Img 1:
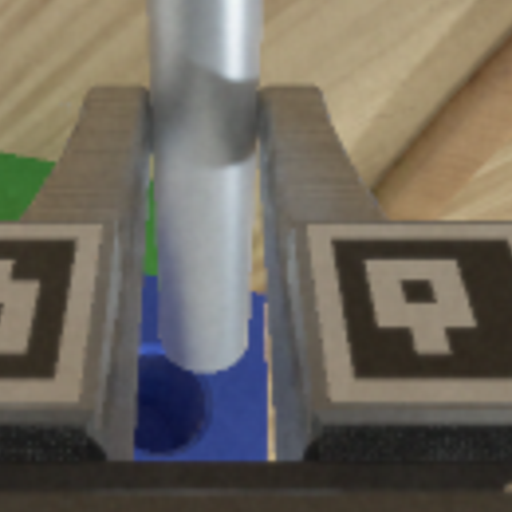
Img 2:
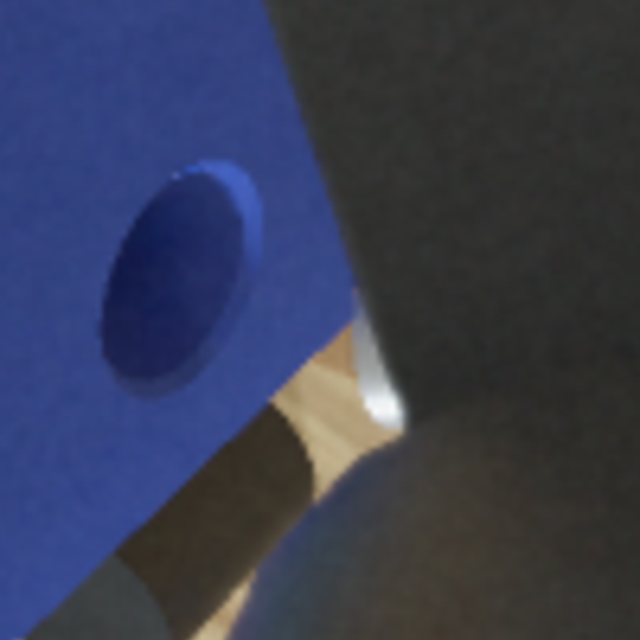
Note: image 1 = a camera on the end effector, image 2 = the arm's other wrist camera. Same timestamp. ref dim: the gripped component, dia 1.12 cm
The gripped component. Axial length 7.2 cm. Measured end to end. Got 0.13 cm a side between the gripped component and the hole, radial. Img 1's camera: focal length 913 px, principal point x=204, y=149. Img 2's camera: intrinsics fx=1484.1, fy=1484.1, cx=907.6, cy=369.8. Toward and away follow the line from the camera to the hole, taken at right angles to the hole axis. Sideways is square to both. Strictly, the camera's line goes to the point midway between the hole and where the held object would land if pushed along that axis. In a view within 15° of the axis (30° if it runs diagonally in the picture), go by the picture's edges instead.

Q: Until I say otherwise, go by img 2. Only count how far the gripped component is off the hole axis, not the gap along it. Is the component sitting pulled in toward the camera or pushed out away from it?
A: Pushed out away from the camera, 5.4 mm.
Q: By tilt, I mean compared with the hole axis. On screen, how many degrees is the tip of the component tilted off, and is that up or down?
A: 21°, down
